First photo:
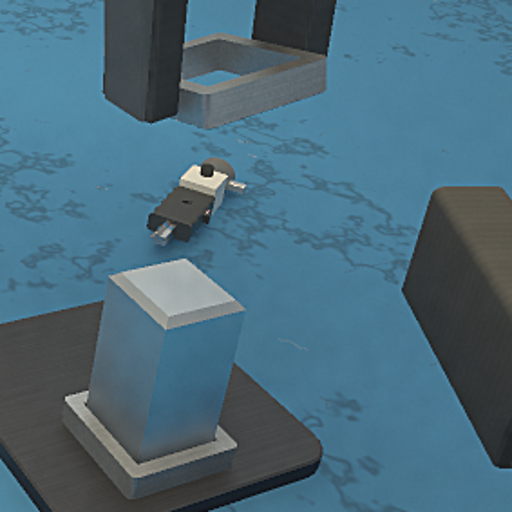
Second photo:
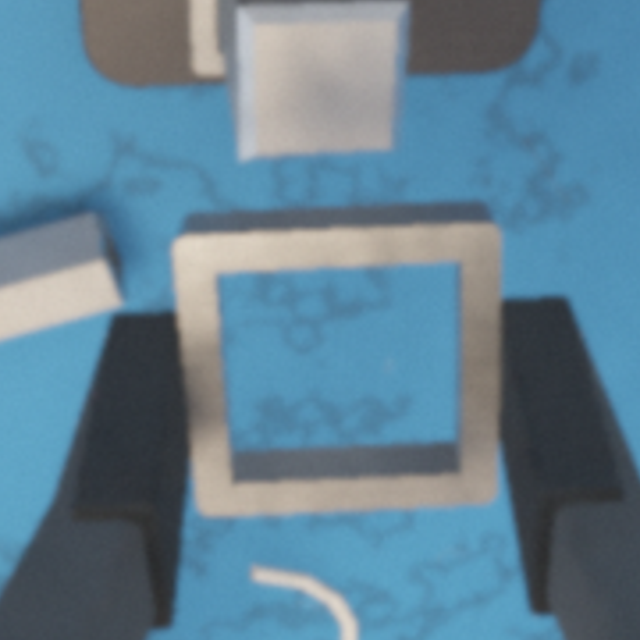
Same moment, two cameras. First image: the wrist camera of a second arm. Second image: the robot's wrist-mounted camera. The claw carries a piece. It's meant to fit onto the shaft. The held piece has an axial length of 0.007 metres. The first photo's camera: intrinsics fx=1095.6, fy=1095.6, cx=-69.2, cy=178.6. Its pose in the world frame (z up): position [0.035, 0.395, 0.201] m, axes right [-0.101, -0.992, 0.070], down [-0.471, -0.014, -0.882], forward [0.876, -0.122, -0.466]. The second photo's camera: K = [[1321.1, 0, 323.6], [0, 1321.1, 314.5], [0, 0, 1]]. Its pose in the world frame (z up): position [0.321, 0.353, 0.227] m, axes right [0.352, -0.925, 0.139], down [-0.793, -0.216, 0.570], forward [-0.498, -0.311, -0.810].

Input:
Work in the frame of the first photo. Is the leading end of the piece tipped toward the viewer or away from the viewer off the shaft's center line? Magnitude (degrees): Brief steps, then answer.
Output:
If it were straight, the piece would be seen about 68° from end-on
It's seen about 72° from end-on
Its tail end leans 72 - 68 = 4° away from the viewer, so its leading end points toward the viewer
Answer: 4° toward
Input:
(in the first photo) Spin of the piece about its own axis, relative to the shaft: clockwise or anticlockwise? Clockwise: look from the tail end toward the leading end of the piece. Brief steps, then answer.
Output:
Across its leading end, its midline runs from [153, 113] to [272, 76]
Matched to the shaft, that would run from [151, 112] to [275, 76]
So it's rolled about 3° anticlockwise
Answer: Anticlockwise
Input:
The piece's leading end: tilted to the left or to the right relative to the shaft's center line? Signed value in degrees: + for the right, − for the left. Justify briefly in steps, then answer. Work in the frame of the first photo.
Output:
Leading end at [214, 94]
10 mm back along its center line: [213, 49]
If it were straight, that would be at [223, 51]
The difference has a component of 10.5 px to the left
At about 4.83 px/mm, that's 10.5 / 4.83 = 2.2 mm
Its tail end leans asin(2.2 / 10) = 13° that way, so its leading end points to the right
Answer: 13
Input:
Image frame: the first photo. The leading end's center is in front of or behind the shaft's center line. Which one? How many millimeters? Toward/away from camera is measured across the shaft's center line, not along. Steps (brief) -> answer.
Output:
The first photo: leading end at [214, 94], shaft at [177, 286]
The second photo: leading end at [340, 346], shaft at [324, 89]
Let g be the gap along the axis, d the offset away from the first photo's camera, and s the offset to the right in the first photo
s ≈ -0.6 mm
In the first photo it looks 42.3 mm out along the axis: 0.85 g + 0.52 d = 42.3
In the second photo it looks -7.1 mm across the axis (right is positive): 0.87 d + 0.49 s = -7.1
Solving: g = 54.6 mm, d = -7.8 mm
Answer: 7.8 mm in front
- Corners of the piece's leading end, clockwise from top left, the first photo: [106, 97], [221, 63], [330, 91], [207, 131]
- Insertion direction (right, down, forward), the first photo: [-0.07, 0.88, 0.47]
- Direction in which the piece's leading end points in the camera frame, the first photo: [0.12, 0.93, 0.36]
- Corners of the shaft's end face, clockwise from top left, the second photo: [254, 25], [397, 20], [390, 148], [255, 154]
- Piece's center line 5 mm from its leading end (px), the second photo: [341, 366]
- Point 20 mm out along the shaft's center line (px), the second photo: [346, 155]
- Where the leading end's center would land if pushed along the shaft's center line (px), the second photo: [284, 124]
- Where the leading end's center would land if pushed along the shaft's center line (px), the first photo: [171, 302]
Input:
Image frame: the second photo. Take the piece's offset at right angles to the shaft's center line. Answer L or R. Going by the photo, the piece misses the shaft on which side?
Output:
L
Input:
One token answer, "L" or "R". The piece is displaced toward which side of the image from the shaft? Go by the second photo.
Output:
L
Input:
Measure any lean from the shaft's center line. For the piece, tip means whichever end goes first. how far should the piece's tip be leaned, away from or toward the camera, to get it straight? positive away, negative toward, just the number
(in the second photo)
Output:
-12°
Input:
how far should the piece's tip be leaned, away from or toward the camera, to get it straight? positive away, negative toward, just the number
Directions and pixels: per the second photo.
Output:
-12°
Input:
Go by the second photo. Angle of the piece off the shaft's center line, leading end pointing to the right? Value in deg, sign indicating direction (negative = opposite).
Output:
4
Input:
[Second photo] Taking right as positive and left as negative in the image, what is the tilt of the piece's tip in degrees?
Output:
4°
